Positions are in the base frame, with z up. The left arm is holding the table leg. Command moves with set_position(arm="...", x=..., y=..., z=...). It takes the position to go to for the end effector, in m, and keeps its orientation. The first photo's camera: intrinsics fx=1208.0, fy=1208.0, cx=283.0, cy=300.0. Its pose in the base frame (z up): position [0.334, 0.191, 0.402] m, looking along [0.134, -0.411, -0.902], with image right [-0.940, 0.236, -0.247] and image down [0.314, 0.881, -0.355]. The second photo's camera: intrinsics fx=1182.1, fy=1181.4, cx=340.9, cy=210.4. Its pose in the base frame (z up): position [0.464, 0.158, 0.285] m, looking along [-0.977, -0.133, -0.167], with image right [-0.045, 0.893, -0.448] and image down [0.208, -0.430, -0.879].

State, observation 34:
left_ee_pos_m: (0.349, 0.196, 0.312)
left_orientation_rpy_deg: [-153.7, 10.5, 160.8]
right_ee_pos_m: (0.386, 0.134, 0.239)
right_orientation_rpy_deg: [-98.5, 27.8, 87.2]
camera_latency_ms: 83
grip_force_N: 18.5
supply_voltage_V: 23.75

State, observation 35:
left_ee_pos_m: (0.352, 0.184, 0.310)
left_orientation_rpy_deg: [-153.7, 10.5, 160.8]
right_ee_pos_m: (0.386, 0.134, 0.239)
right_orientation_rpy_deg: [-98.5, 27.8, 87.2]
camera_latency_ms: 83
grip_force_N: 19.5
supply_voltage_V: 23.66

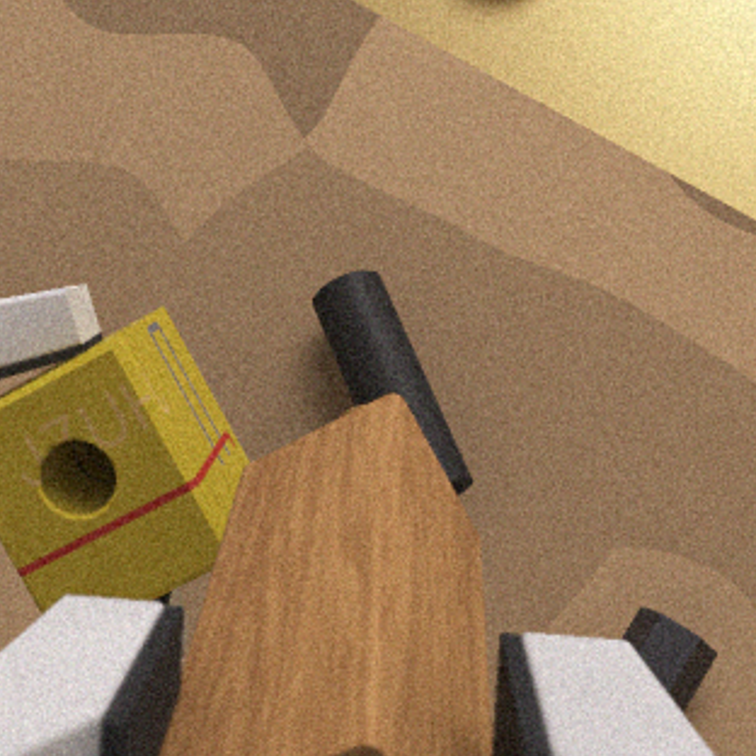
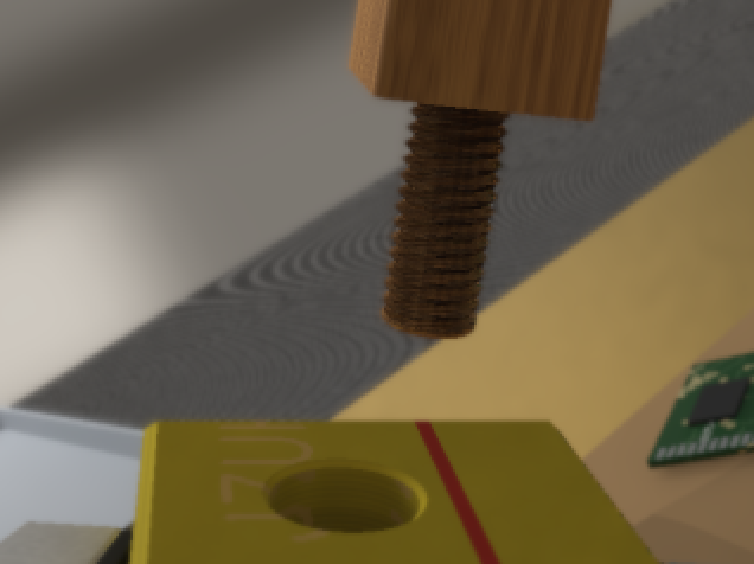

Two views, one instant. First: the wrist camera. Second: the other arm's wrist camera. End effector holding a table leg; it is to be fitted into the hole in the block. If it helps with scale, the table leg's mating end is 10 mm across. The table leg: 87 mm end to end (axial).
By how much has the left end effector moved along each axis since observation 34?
(0.003, -0.012, -0.002)
